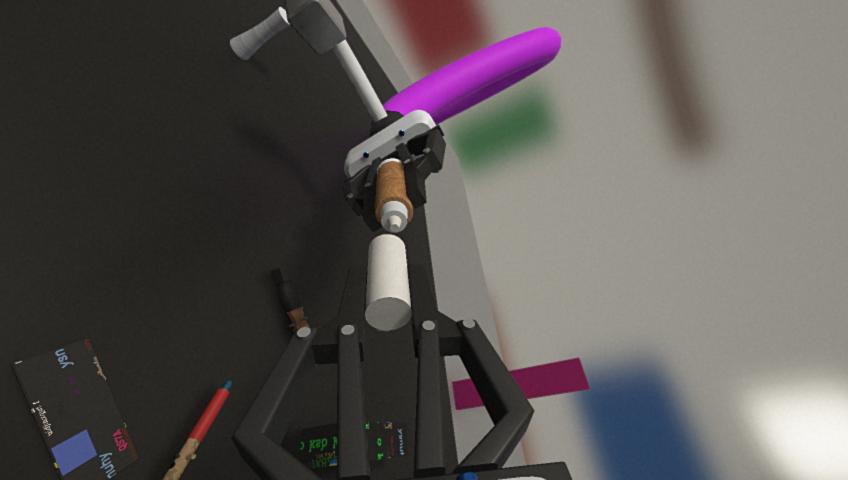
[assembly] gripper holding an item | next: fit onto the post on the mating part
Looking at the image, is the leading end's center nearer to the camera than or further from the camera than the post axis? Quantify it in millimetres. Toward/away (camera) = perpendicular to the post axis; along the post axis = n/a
7 mm further
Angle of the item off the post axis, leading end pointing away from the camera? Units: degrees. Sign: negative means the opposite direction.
0.1
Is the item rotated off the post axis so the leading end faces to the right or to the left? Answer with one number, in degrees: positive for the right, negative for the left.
-0.8
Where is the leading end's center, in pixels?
(387, 249)
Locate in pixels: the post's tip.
(394, 227)
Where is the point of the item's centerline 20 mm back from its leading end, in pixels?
(387, 273)
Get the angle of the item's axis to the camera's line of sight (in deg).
34.9
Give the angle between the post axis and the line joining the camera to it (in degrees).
31.3
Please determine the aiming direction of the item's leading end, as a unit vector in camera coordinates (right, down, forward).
[-0.11, -0.55, 0.83]
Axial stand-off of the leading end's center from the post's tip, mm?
11 mm
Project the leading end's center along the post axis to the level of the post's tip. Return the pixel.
(387, 238)
